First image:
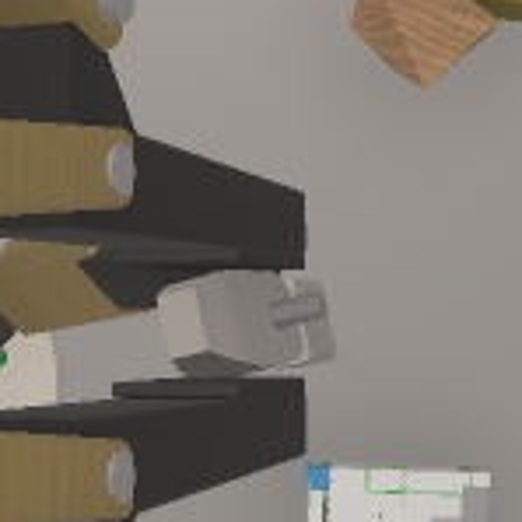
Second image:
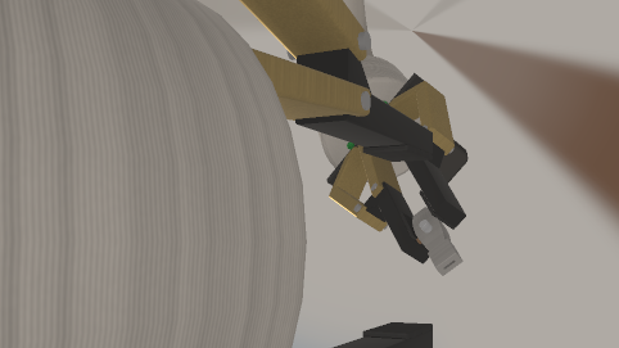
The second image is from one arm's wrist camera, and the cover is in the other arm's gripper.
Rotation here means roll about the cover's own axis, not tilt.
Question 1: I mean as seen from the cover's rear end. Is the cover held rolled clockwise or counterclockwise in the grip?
counterclockwise
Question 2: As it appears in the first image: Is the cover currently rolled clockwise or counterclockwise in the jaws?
counterclockwise
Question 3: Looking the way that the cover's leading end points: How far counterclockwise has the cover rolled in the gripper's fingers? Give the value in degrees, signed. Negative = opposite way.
14
